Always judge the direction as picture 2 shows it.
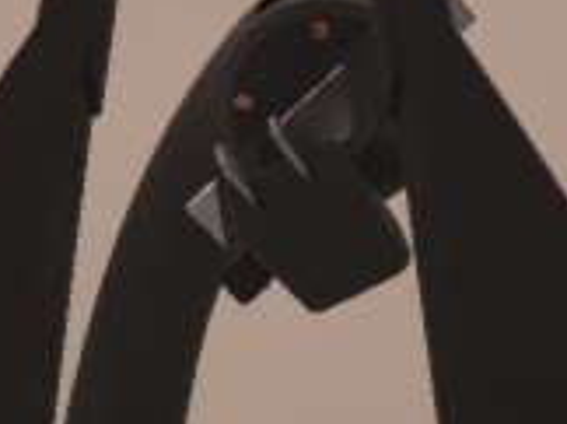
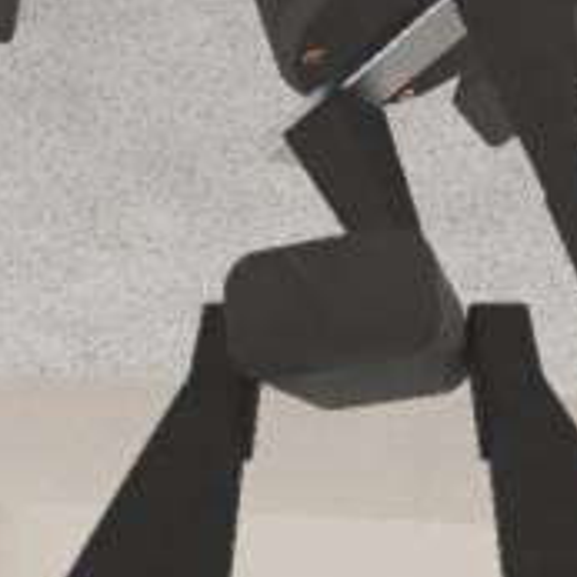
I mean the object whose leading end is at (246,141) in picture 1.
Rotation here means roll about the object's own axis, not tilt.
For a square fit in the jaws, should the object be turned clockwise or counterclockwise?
clockwise
